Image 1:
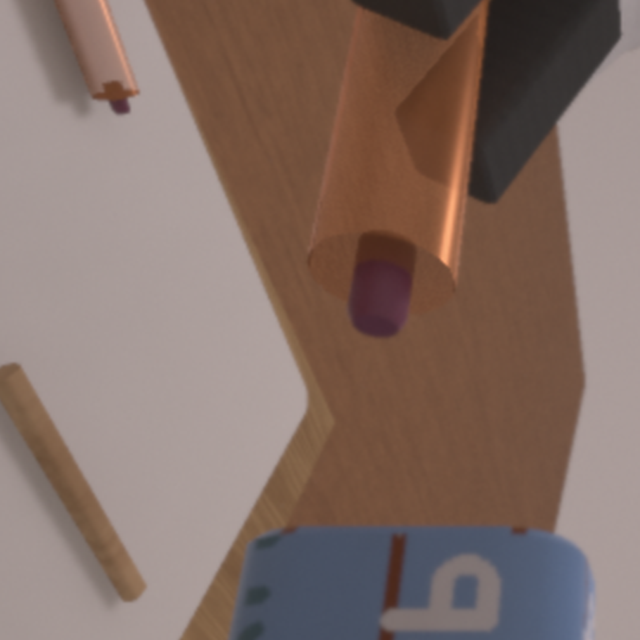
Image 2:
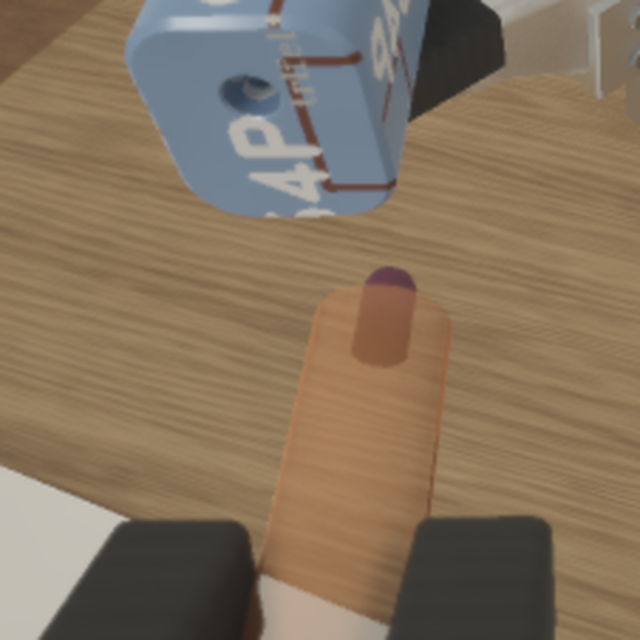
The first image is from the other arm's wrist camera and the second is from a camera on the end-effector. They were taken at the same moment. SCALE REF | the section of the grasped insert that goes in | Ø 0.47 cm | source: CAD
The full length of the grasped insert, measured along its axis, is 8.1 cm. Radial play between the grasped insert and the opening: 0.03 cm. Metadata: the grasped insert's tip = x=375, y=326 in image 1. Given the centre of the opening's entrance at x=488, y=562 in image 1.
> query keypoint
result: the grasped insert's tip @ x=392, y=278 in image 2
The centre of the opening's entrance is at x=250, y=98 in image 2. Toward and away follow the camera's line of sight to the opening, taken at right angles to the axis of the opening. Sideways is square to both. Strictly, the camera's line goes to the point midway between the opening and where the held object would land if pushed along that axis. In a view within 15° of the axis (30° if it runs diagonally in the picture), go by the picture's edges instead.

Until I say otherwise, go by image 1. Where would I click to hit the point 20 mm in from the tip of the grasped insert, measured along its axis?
x=405, y=135
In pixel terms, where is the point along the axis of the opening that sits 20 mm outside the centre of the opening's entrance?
x=504, y=365
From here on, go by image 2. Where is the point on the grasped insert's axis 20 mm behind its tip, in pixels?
x=356, y=489
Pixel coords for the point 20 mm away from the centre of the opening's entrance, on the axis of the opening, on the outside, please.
x=194, y=267
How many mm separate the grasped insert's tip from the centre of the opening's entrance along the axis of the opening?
16 mm
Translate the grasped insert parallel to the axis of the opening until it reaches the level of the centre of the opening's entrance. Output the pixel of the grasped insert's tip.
x=413, y=150
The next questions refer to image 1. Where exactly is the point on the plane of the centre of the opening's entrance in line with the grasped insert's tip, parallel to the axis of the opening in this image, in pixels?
x=346, y=511
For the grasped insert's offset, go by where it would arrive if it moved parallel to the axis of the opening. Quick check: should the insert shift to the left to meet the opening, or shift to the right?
It should shift to the right.
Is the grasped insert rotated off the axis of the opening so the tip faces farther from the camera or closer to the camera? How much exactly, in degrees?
0°
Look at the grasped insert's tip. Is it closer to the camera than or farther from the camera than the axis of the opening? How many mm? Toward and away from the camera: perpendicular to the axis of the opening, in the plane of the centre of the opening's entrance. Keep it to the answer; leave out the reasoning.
12 mm closer
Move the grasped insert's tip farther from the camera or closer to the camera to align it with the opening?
farther
